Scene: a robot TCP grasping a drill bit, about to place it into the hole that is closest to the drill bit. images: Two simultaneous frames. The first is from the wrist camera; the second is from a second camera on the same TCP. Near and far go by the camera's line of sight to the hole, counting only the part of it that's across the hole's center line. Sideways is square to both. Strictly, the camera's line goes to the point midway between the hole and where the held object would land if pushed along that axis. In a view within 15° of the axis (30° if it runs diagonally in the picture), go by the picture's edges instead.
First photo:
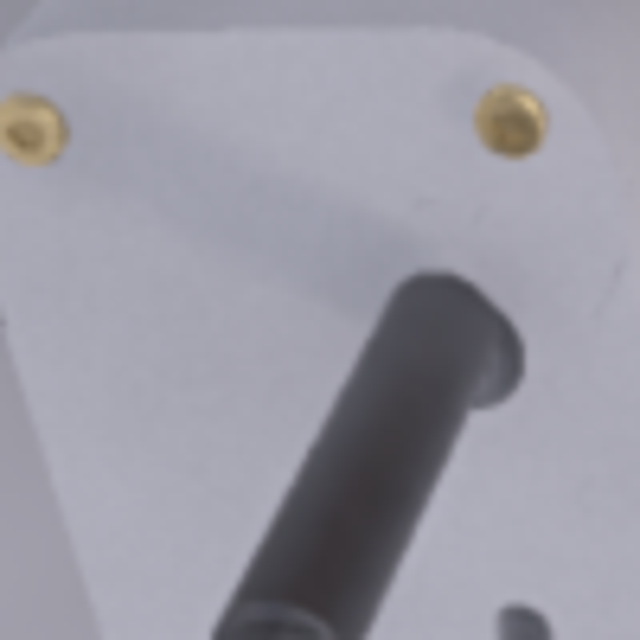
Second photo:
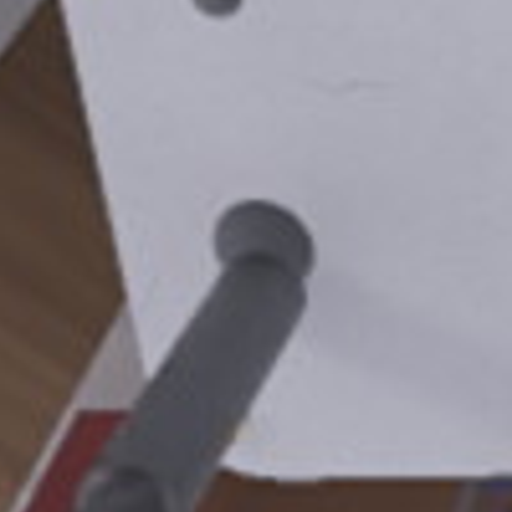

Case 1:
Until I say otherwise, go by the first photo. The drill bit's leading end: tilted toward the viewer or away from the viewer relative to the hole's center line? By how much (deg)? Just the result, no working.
Toward, 1°

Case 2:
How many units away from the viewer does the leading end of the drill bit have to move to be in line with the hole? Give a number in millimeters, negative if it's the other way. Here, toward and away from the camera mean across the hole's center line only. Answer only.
+2.5

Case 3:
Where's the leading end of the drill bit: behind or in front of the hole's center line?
In front

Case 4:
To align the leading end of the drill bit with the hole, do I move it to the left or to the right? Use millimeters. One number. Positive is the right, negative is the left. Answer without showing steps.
+1.5

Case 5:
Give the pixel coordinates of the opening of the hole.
[461, 351]

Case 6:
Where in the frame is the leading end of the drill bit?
[447, 318]

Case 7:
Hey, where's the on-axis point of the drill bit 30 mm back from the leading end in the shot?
[319, 577]

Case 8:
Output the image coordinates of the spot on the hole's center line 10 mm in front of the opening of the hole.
[423, 428]

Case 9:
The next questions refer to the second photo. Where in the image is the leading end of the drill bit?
[264, 290]

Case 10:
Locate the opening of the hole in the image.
[264, 247]

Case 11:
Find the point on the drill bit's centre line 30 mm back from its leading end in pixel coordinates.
[161, 458]

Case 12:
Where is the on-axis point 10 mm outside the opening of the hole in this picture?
[232, 298]

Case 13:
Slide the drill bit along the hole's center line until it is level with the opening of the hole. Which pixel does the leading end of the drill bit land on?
[269, 282]

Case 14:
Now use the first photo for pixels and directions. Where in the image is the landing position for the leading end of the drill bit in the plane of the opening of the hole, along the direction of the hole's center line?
[453, 307]
